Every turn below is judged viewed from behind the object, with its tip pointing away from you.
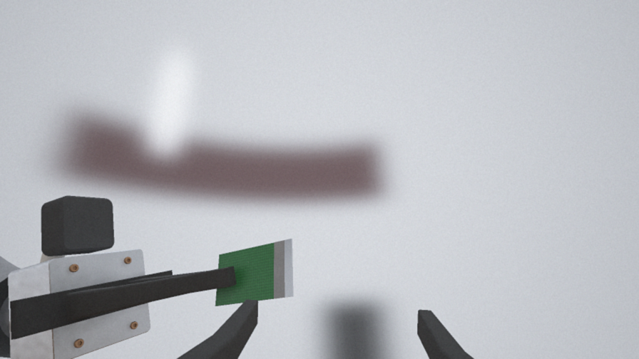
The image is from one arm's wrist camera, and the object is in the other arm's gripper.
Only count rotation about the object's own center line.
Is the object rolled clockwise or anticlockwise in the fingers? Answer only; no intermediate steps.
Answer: anticlockwise
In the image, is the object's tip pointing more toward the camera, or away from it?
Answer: toward
